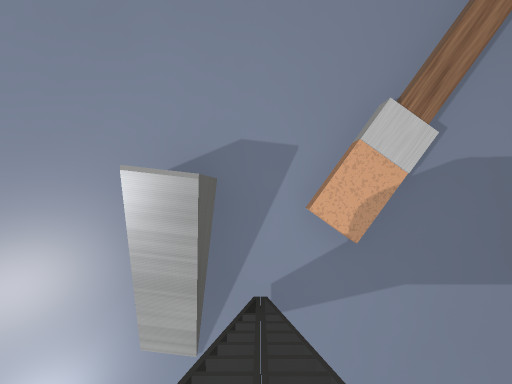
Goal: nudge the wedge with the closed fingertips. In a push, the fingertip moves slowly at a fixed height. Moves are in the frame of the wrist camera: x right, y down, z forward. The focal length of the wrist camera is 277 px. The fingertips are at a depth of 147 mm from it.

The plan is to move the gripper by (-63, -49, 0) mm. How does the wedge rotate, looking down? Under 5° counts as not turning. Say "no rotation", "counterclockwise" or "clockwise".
clockwise

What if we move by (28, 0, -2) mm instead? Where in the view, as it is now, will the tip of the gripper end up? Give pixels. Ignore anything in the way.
(313, 313)

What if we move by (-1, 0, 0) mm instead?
(258, 311)
